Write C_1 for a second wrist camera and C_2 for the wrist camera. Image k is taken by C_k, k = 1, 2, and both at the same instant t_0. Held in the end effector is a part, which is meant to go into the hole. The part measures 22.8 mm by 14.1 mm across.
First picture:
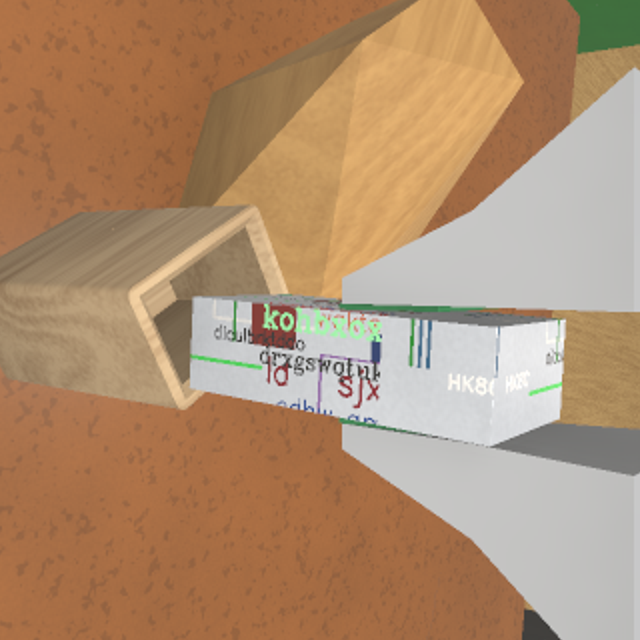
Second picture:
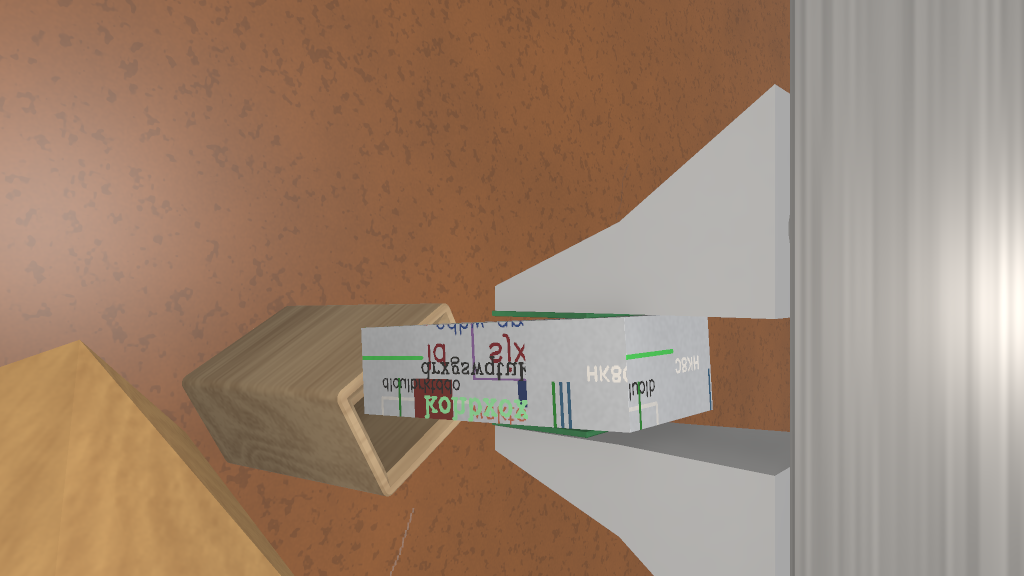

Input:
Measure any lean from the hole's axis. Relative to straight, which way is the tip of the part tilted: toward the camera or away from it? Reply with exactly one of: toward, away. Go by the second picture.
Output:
away

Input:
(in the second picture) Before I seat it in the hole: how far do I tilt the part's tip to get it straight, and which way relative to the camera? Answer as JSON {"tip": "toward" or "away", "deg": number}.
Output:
{"tip": "toward", "deg": 1.9}

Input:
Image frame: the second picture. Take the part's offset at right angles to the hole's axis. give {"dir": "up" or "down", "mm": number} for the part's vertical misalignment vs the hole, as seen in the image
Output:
{"dir": "up", "mm": 5.3}

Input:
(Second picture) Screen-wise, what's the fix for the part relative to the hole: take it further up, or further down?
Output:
Take it further down on the screen.

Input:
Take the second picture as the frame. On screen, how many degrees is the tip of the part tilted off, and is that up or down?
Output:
1.8°, down

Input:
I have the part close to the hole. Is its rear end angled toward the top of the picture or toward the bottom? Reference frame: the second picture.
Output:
Top

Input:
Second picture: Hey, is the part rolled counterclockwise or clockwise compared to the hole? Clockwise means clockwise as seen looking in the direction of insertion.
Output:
Clockwise

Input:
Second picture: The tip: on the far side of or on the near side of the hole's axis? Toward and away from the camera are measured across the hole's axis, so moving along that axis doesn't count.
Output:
Near side
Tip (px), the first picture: [242, 337]
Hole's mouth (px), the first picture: [221, 302]
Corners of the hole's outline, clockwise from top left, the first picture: [150, 299], [252, 226], [281, 305], [189, 385]
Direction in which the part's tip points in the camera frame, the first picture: [-0.82, -0.06, 0.57]
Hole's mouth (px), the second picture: [419, 395]
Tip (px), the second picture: [414, 365]
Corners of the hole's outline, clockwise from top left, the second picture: [356, 400], [444, 323], [472, 391], [392, 474]
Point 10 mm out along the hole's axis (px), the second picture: [460, 399]
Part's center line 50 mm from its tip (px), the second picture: [669, 367]
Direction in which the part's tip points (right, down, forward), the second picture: [-0.77, 0.06, 0.64]
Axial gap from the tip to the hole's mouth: 1.8 mm
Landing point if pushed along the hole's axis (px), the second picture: [406, 364]
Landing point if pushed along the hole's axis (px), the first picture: [234, 337]
